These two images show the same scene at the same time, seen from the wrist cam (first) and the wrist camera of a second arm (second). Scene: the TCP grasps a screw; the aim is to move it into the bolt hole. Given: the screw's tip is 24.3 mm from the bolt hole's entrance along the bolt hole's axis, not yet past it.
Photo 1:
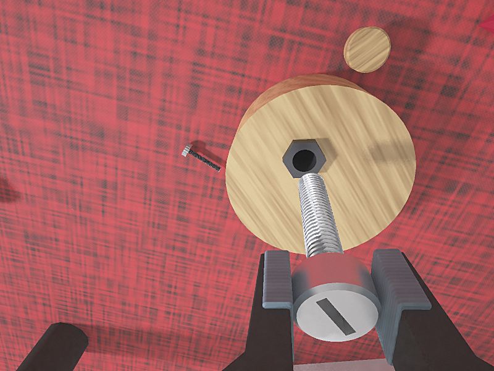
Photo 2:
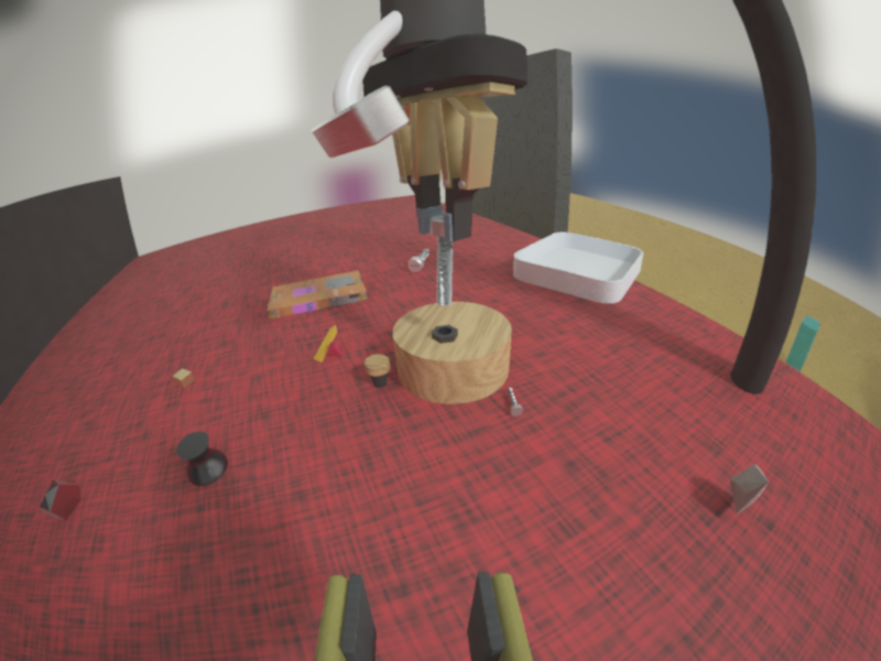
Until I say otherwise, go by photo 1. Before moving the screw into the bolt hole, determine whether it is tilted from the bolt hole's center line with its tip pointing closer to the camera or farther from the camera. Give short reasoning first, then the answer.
If it were straight, the screw would be seen about 27° from end-on
It's seen about 30° from end-on
Its rear end leans 30 - 27 = 3° farther from the camera, so its tip points closer to the camera
Answer: Closer
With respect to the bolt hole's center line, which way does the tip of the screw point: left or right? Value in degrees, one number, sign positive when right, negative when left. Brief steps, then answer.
Tip at (311, 183)
50 mm back along its center line: (326, 264)
If it were straight, that would be at (328, 256)
The difference has a component of 3.9 px left
At about 3.31 px/mm, that's 3.9 / 3.31 = 1.2 mm
Its rear end leans asin(1.2 / 50) = 1° that way, so its tip points right
Answer: 1
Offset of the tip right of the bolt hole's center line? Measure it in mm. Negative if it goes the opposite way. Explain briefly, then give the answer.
Tip at (311, 183), bolt hole at (304, 160)
Gap along the axis ≈ 24.3 mm
Pushed straight in, it lands at (306, 163)
Its miss has a component of 1.2 px right
Scale that way ≈ 1.96 px/mm
Offset = 1.2 / 1.96 = 0.6 mm
Answer: 0.6
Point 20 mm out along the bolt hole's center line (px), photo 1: (308, 177)
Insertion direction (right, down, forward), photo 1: [0.08, -0.45, 0.89]
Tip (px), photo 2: (444, 303)
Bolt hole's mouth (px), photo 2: (444, 330)
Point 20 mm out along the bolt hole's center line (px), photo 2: (443, 309)
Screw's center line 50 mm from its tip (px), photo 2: (445, 242)
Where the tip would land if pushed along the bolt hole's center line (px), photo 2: (445, 330)
